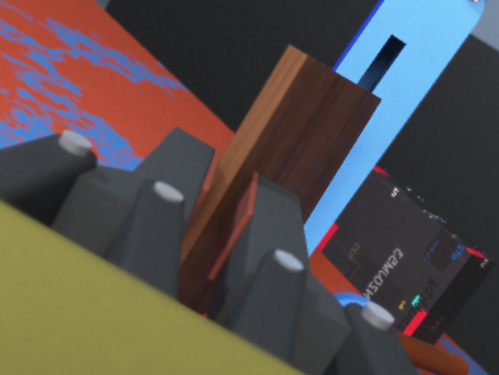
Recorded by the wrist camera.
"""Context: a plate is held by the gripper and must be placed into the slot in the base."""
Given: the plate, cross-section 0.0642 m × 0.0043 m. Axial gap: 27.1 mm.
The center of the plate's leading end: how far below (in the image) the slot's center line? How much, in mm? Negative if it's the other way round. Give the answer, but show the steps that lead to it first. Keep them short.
Leading end at (315, 192), slot at (337, 126)
Gap along the axis ≈ 27.1 mm
Pushed straight in, it lands at (321, 176)
Its miss has a component of 50.4 px down in the image
Scale that way ≈ 3.18 px/mm
Offset = 50.4 / 3.18 = 15.8 mm
Answer: 15.8

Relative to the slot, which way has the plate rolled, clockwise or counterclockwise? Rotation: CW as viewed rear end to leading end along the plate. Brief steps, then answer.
Across its leading end, its midline runs from (257, 286) to (375, 95)
Matched to the slot, that would run from (251, 282) to (382, 99)
So it's rolled about 4° counterclockwise
Answer: counterclockwise

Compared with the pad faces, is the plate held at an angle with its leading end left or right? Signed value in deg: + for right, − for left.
20

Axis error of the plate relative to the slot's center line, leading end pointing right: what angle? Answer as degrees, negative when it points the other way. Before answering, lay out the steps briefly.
Leading end at (315, 192)
50 mm back along its center line: (266, 193)
If it were straight, that would be at (301, 232)
The difference has a component of 36.0 px left
At about 4.36 px/mm, that's 36.0 / 4.36 = 8.3 mm
Its rear end leans asin(8.3 / 50) = 10° that way, so its leading end points right
Answer: 10

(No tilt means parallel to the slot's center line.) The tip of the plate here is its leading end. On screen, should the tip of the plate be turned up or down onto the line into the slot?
up

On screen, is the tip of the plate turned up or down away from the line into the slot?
down

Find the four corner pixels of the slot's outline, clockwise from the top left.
(391, 34), (406, 44), (285, 215), (271, 205)

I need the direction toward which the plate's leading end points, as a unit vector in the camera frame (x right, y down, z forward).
[0.33, 0.09, 0.94]

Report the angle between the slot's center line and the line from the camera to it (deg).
7 degrees

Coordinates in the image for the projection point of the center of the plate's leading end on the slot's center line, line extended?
(333, 137)

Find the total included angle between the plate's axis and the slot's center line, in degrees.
14 degrees

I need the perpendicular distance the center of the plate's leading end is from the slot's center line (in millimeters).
16.6 mm
